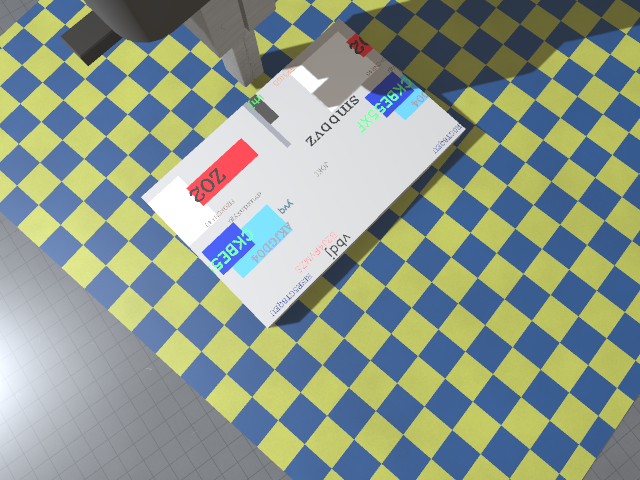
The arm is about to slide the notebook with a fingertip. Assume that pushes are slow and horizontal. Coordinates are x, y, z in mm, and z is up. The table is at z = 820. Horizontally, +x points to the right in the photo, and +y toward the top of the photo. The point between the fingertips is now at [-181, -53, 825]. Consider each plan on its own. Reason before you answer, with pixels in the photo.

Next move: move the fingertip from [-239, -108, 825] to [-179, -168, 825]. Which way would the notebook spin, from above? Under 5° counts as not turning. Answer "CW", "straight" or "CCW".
Center of mass: [306, 166]
Path: [140, 156] to [242, 260]
Looking along the push, its line passes 62 mm right of the center of mass.
Pushing on the right turns it counterclockwise.
Answer: CCW

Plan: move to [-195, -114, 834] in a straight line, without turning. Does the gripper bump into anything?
Path of the gripper's tip: [244, 70] to [212, 160]
Height above the table: 5 mm to 14 mm
After 22 mm, a finger hits the notebook at [242, 111].
Answer: Yes.

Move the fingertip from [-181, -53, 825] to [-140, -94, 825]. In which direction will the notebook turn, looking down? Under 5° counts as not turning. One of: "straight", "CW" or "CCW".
Center of mass: [306, 166]
Path: [244, 70] to [313, 134]
Looking along the push, its line passes 17 mm left of the center of mass.
Pushing on the left turns it clockwise.
Answer: CW
